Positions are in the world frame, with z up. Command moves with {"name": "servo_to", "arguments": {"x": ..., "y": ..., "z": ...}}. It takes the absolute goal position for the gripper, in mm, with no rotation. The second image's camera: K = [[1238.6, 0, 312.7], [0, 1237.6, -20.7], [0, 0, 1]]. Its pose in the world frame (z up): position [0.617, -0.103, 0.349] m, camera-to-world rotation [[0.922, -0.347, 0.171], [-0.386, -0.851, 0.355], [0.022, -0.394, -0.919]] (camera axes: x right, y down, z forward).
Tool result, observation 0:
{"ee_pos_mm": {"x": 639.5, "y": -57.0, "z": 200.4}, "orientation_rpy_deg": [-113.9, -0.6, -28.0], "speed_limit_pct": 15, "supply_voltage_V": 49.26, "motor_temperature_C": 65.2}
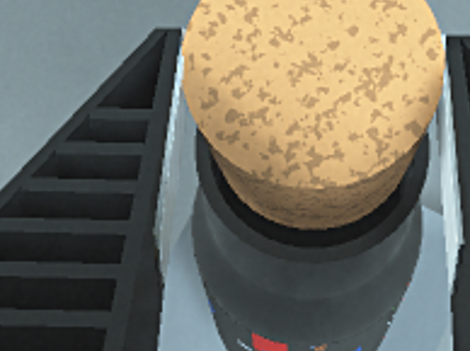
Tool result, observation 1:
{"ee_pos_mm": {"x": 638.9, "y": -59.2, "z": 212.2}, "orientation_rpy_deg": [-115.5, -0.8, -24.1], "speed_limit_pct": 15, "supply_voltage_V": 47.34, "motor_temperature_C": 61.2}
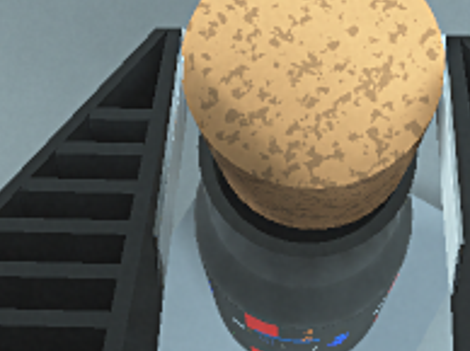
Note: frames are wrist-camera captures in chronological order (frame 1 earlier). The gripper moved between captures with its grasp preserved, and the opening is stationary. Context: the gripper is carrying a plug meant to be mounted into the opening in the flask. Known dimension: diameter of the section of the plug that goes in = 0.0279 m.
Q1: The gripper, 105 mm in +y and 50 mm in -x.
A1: {"name": "servo_to", "arguments": {"x": 588.9, "y": 45.8, "z": 212.2}}
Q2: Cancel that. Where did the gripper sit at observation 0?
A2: {"x": 639.5, "y": -57.0, "z": 200.4}
